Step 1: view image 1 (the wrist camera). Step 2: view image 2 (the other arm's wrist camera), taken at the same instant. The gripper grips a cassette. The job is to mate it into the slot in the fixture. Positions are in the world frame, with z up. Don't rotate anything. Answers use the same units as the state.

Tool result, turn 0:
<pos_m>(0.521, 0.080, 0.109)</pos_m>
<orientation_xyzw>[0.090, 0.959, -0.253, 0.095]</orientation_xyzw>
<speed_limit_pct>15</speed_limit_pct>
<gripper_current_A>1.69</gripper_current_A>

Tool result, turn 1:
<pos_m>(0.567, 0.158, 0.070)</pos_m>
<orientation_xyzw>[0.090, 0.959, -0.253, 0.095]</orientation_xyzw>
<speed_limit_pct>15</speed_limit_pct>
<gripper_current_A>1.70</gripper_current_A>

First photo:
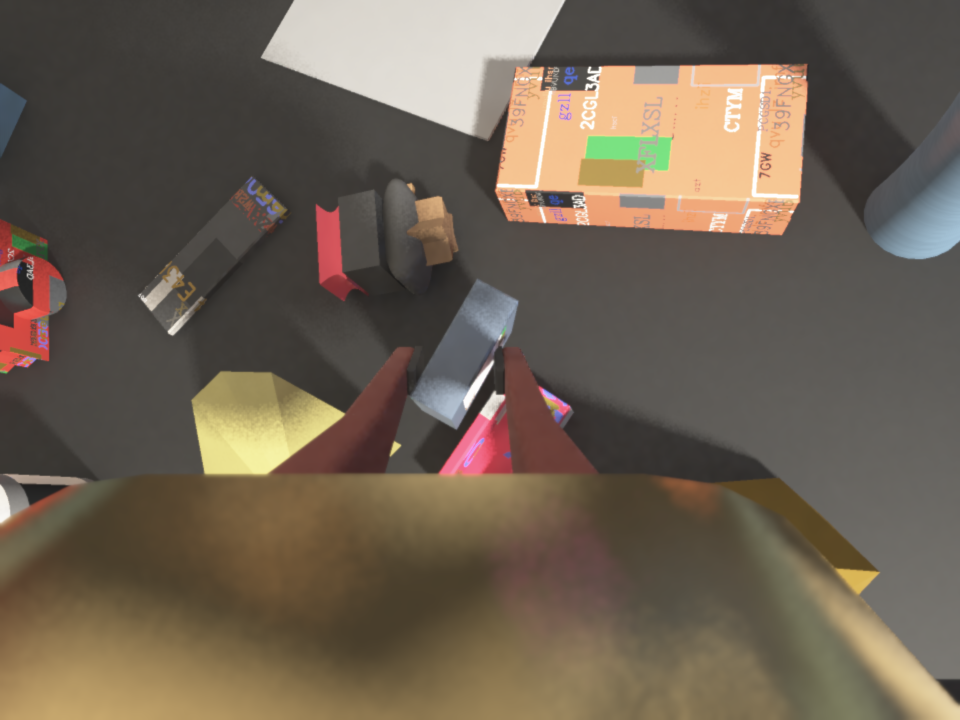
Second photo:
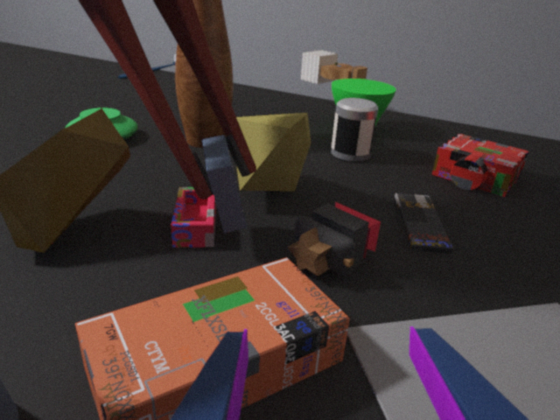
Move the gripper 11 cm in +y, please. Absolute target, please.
(0.567, 0.268, 0.070)
